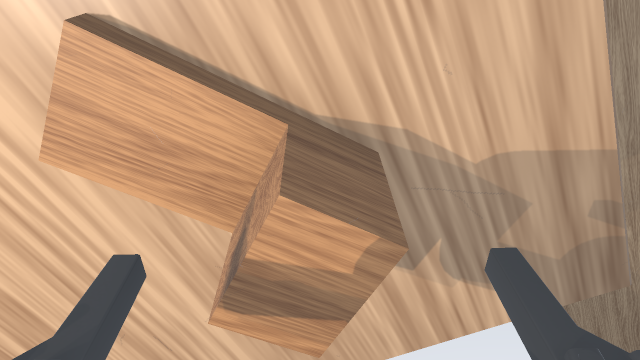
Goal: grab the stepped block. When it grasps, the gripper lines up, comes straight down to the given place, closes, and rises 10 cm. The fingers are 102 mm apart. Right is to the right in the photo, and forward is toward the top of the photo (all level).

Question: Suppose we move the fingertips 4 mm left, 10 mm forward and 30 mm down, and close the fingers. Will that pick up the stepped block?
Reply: No.

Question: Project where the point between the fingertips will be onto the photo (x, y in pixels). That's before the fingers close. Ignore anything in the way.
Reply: (302, 181)

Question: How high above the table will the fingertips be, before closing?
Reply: 37 mm

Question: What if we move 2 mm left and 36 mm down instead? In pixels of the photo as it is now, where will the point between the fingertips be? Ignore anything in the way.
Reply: (308, 196)

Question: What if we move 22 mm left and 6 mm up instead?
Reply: (240, 278)
